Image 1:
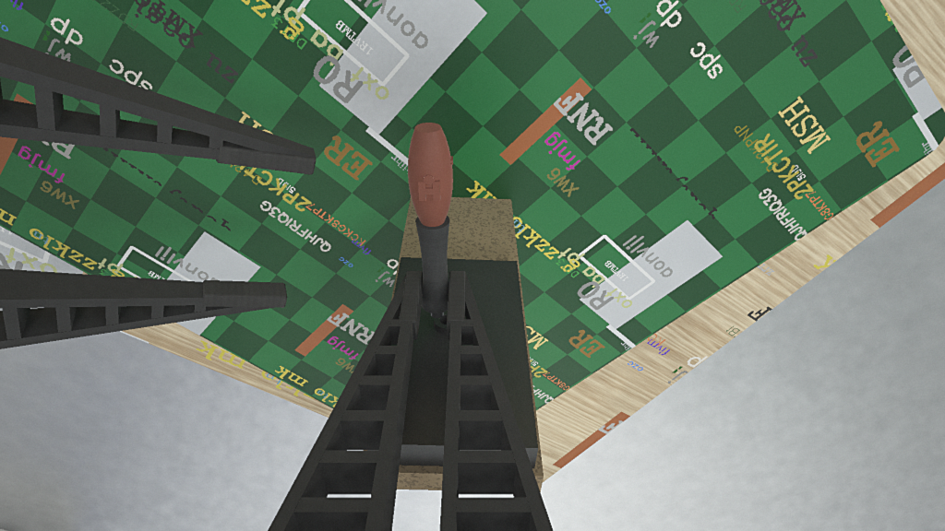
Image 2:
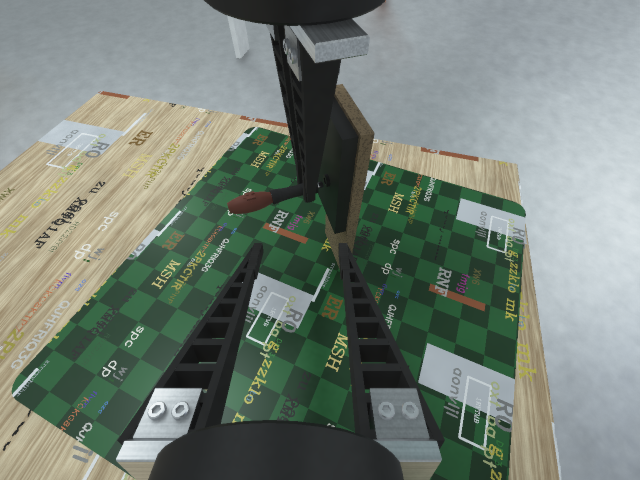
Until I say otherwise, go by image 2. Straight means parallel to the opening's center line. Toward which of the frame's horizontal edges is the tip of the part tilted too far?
Toward the top edge
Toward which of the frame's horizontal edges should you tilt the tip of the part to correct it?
Toward the bottom edge
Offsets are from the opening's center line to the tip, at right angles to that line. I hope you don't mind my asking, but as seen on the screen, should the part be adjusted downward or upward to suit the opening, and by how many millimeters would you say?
Upward, 2 mm
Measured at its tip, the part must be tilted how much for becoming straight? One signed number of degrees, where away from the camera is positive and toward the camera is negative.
-2°
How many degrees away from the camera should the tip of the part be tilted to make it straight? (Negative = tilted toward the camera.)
-2°
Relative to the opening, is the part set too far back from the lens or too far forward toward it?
Too far forward toward the lens, 3 mm.
